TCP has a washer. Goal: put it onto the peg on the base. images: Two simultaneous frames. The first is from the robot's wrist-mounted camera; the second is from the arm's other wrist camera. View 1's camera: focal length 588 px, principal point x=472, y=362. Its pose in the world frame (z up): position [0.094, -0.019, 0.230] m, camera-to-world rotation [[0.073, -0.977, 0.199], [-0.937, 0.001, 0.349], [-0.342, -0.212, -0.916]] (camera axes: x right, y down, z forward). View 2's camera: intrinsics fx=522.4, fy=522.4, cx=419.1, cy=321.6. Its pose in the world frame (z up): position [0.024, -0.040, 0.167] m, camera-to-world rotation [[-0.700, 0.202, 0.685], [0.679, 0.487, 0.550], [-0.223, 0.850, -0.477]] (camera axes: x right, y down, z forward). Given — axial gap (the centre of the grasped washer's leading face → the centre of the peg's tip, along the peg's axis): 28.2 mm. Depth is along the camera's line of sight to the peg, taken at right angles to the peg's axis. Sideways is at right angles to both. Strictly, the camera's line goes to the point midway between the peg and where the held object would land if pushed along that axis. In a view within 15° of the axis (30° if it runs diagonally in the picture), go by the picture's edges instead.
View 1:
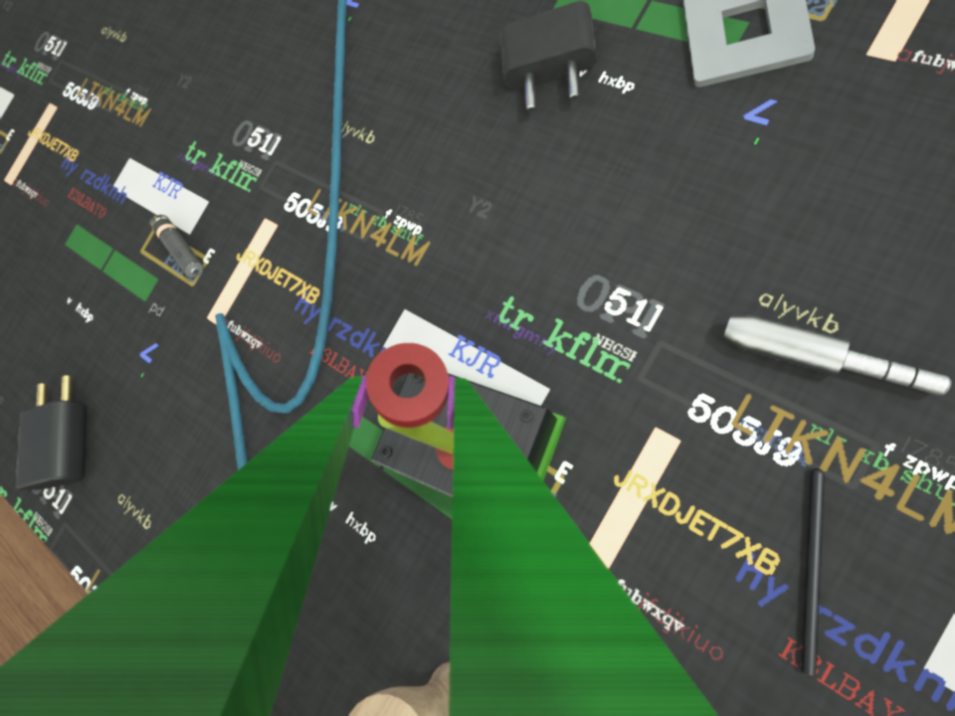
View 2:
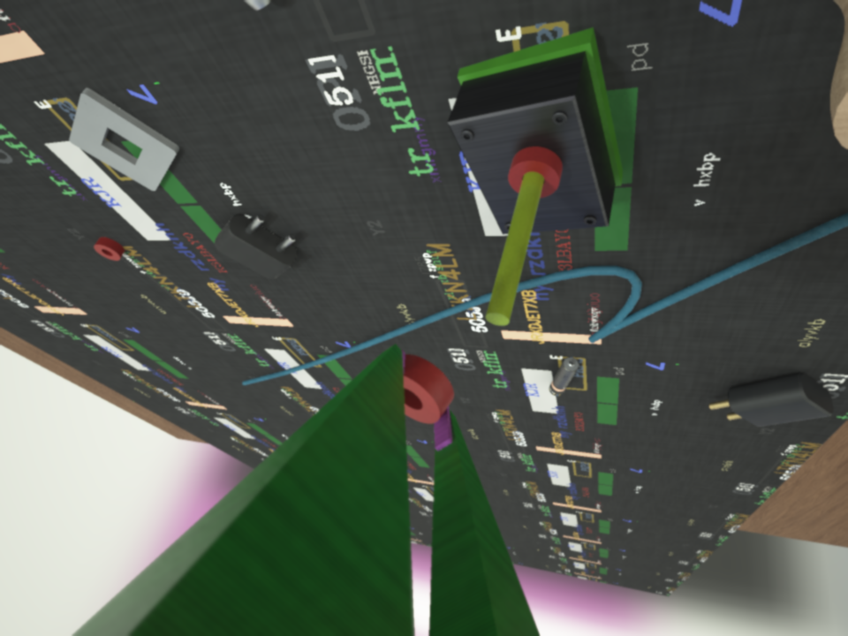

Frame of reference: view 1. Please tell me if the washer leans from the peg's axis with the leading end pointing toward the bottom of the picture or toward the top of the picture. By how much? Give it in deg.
11° down

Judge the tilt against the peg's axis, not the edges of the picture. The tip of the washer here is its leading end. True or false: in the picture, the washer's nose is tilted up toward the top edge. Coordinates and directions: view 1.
False

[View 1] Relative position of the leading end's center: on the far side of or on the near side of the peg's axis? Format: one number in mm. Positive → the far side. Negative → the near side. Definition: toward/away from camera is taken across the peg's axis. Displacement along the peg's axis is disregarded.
-17.1

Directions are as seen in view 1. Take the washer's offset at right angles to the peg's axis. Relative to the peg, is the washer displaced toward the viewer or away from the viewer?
Toward the viewer

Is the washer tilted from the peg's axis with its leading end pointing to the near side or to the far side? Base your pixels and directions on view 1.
far side

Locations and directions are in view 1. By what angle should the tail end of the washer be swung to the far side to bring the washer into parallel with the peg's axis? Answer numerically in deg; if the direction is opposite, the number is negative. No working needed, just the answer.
17
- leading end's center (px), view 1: x=409, y=389
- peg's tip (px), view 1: x=389, y=415
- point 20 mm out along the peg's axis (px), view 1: x=352, y=398
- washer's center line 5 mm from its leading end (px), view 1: x=408, y=383
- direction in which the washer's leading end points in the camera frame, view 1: [-0.03, 0.32, 0.95]
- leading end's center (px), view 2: x=424, y=379
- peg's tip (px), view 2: x=497, y=319
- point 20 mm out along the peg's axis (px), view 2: x=481, y=382
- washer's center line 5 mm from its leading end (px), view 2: x=413, y=393
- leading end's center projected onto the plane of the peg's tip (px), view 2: x=454, y=284
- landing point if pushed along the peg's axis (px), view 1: x=454, y=415
